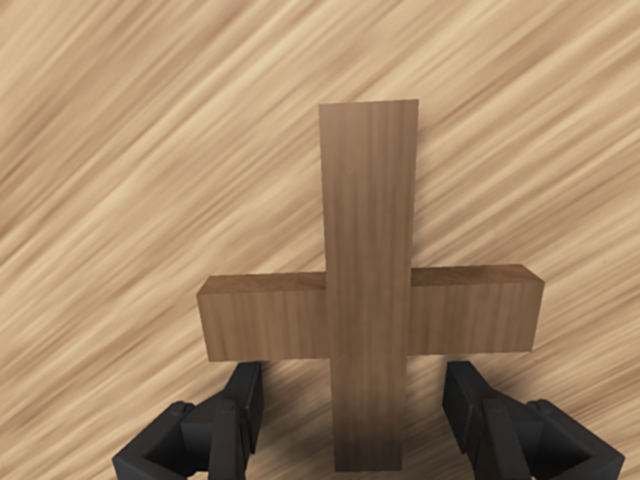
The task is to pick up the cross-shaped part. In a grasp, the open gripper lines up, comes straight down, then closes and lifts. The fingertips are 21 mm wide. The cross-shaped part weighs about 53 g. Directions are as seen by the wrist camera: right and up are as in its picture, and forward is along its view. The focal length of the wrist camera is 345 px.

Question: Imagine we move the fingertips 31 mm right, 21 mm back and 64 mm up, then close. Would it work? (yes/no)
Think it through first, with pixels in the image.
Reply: Open fingertips: [348, 215] and [563, 212]
Their height above the table: 5 mm
Way in: a finger hits the cross-shaped part at [349, 190].
Answer: no

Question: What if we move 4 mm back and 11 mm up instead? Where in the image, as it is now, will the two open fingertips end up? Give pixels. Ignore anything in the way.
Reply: [261, 358] and [448, 357]

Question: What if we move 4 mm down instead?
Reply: [262, 393] and [444, 392]

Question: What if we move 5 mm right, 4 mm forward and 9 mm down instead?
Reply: [276, 401] and [453, 401]
